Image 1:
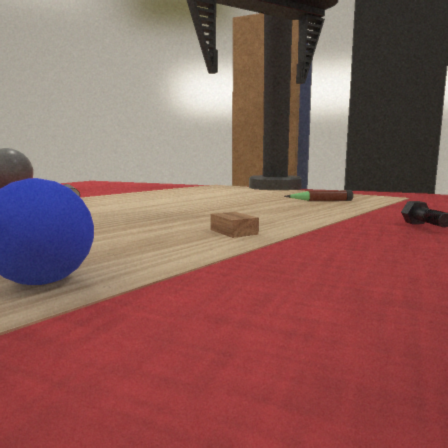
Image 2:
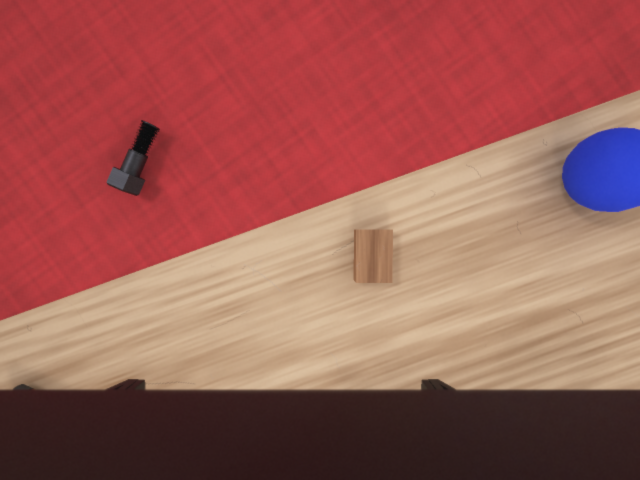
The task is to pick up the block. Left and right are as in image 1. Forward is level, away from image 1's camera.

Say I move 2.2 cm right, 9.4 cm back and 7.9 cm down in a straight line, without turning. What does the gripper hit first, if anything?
Nothing
